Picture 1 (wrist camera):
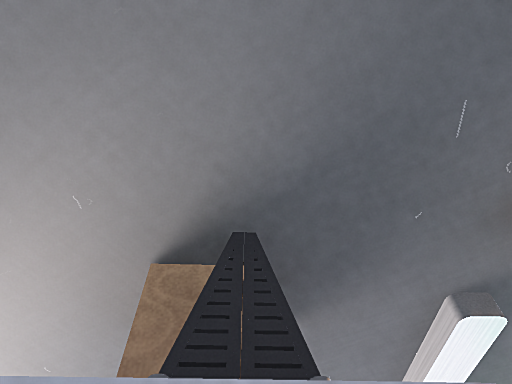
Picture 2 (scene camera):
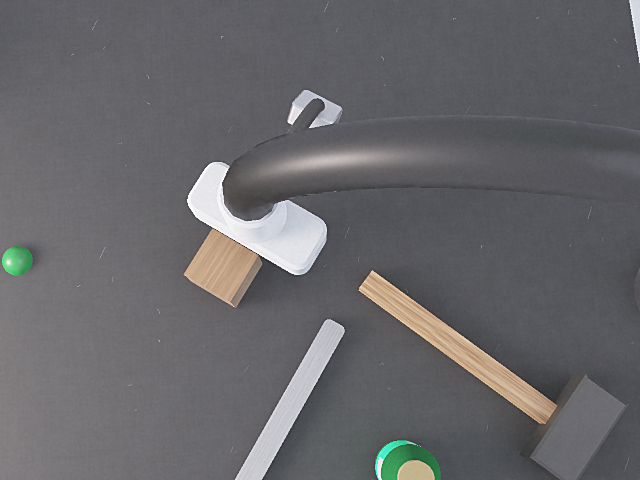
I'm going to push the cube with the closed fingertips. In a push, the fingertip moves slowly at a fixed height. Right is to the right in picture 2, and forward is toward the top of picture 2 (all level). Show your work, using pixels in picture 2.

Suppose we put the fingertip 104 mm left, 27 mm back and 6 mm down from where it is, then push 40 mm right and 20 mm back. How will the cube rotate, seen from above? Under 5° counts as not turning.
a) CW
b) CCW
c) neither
Center of mass: (224, 269)
Path: (165, 262) to (203, 281)
Looking along the push, its line passes 20 mm right of the center of mass.
Pushing on the right turns it counterclockwise.
Answer: b
